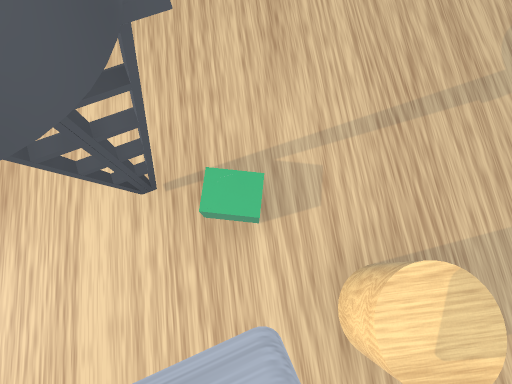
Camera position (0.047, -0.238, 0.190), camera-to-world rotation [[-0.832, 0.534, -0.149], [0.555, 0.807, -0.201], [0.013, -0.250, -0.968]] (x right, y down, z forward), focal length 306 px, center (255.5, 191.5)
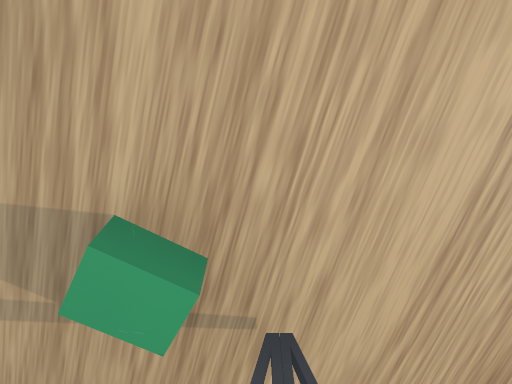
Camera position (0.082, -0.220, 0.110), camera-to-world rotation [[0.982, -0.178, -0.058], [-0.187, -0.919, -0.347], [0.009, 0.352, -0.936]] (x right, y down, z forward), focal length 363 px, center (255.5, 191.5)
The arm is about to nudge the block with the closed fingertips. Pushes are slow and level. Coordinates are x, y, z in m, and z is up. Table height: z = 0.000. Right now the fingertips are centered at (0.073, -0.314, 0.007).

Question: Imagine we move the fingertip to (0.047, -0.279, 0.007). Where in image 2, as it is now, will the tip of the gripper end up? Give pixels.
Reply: (181, 266)

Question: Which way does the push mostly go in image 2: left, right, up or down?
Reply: left

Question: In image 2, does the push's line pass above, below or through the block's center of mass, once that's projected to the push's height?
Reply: Above it

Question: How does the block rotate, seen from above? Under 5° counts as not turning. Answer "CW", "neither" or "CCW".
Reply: CCW
